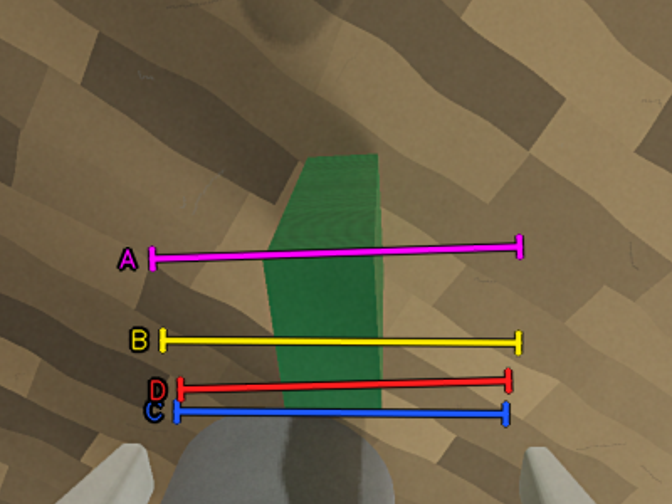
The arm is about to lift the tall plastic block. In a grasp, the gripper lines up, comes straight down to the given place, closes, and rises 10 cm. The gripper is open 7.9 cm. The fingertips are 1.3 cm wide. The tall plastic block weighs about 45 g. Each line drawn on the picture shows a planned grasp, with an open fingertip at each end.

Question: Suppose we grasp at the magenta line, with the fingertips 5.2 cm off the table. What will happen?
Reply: It's held firmly, and lifts cleanly.
